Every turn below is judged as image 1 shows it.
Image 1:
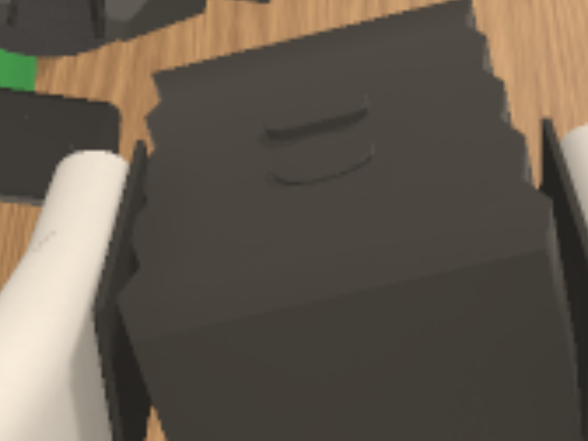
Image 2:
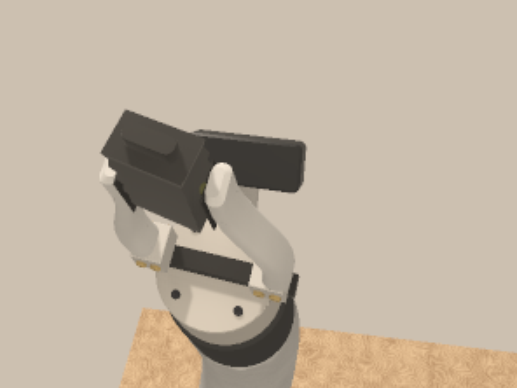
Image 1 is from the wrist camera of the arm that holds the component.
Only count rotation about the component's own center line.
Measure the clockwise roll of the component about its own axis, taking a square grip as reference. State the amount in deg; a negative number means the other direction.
-10
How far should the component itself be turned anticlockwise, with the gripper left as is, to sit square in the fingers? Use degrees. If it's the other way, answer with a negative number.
-10
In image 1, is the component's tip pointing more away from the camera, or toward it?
Away
